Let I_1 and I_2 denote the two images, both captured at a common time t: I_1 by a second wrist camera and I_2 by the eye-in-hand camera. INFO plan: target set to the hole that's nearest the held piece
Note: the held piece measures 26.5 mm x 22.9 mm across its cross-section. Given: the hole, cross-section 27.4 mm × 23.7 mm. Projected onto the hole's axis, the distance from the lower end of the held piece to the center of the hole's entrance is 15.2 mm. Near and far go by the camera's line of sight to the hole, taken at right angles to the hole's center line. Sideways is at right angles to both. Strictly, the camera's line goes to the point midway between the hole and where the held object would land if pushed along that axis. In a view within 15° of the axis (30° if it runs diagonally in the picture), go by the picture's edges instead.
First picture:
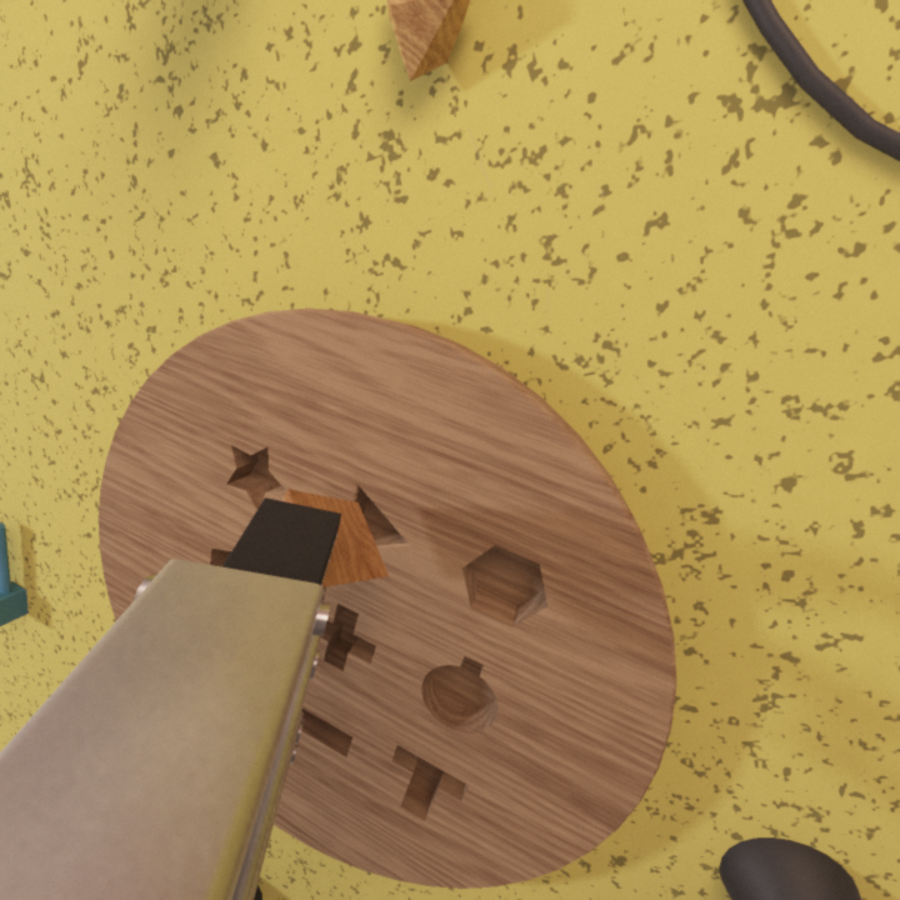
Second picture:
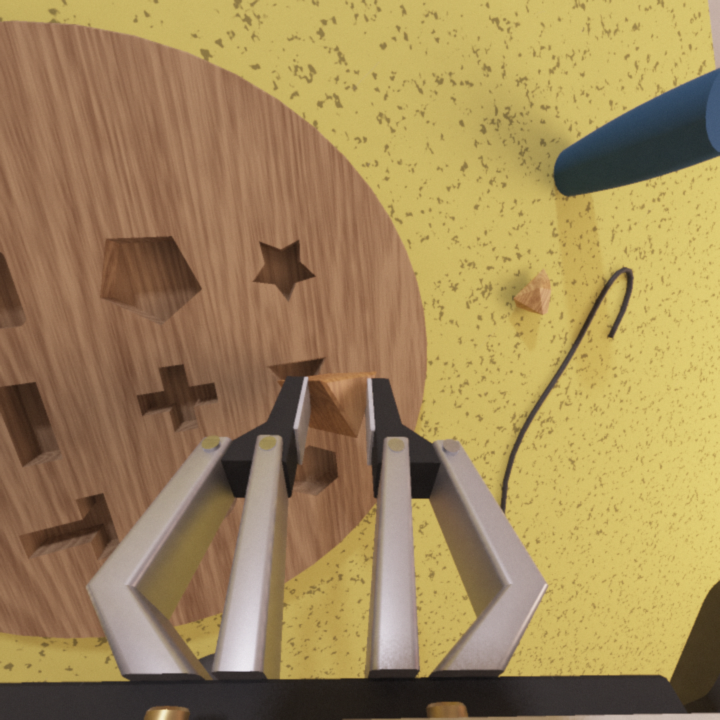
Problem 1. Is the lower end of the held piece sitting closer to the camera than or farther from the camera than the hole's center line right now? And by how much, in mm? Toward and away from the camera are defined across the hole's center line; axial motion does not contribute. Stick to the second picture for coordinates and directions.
3.4 mm farther
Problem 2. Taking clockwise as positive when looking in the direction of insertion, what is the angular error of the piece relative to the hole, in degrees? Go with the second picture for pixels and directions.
6°
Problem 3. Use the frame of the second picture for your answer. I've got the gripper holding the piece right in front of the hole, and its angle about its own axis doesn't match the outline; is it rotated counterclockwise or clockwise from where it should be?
It's rotated 6° clockwise from where it should be.
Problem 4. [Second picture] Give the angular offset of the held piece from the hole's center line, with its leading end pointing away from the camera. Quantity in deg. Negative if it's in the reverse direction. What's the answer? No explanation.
5
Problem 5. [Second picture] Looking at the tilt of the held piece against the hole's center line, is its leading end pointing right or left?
left
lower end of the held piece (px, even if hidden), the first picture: (356, 549)
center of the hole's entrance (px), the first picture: (369, 527)
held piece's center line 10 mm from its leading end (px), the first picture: (338, 550)
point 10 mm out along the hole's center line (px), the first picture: (355, 539)
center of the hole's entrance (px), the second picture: (299, 378)
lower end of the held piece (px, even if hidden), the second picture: (304, 393)
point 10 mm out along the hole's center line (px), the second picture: (301, 383)
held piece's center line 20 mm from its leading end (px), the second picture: (329, 395)
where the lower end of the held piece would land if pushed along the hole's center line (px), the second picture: (300, 384)
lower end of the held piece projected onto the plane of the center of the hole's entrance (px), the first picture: (377, 530)
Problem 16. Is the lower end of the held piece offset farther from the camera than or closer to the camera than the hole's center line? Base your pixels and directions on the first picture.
closer
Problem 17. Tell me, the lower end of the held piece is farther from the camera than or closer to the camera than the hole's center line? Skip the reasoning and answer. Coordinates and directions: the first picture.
closer
